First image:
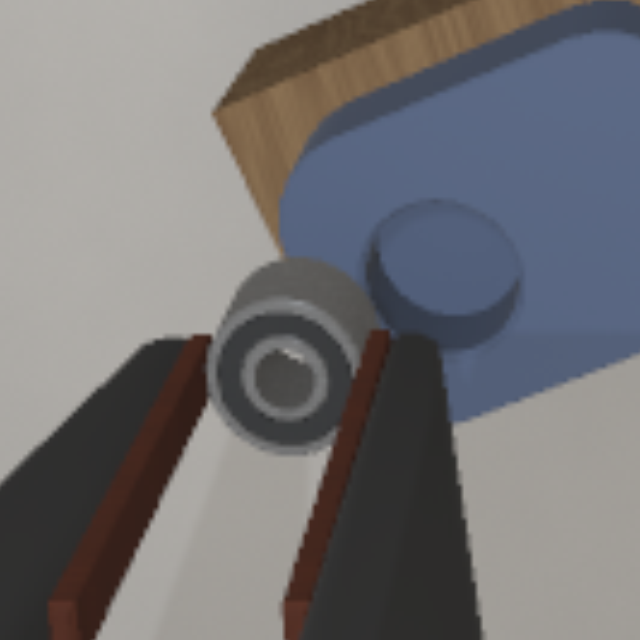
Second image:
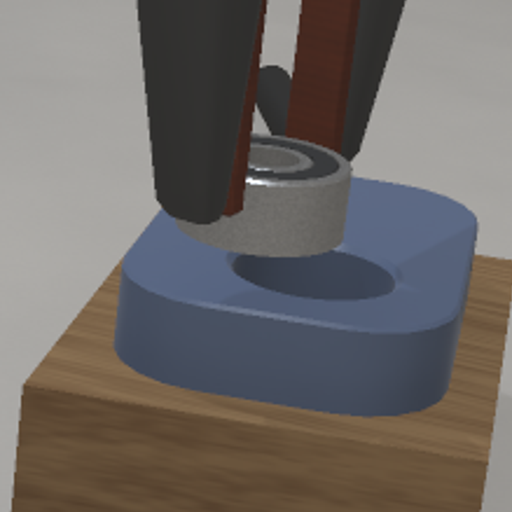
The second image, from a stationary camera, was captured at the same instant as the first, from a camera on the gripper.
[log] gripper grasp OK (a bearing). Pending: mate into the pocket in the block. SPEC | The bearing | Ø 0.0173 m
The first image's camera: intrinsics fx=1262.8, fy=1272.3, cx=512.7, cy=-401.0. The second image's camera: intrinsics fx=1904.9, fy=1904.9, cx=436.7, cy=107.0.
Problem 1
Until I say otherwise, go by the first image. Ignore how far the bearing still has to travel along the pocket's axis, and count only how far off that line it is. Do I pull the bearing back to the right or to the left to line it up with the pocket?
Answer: right
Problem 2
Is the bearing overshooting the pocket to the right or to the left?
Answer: left
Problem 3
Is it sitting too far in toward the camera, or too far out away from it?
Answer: Too far out away from it
